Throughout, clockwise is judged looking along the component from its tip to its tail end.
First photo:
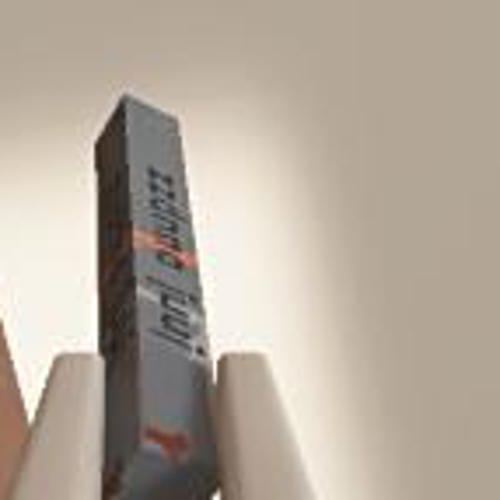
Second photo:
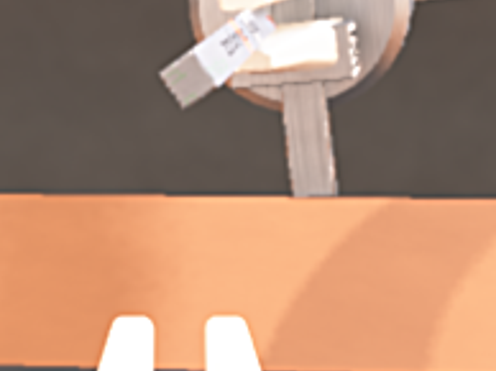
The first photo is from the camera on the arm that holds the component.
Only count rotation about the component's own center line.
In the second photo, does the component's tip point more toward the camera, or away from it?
Toward
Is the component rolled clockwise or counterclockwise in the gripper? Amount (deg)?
29° counterclockwise
